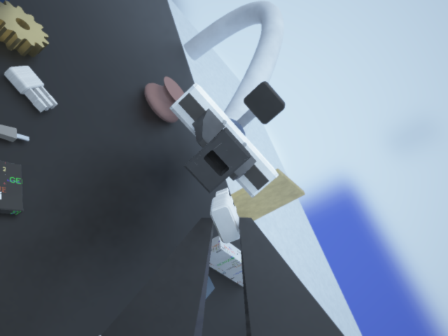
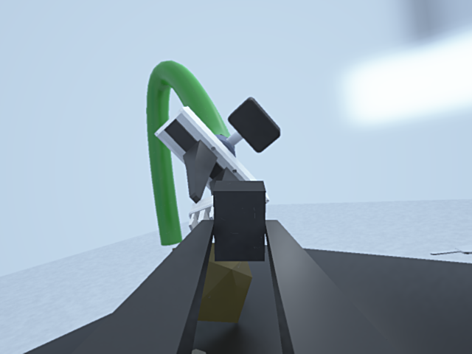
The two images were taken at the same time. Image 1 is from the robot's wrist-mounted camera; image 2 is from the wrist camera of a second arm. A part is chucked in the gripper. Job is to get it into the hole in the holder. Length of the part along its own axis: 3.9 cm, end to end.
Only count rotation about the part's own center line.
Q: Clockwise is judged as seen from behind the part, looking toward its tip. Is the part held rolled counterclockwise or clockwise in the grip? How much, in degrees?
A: Counterclockwise, 21°

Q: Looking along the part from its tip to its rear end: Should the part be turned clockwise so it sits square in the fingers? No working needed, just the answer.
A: No

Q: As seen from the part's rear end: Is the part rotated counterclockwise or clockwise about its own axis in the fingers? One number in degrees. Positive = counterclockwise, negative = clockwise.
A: 21
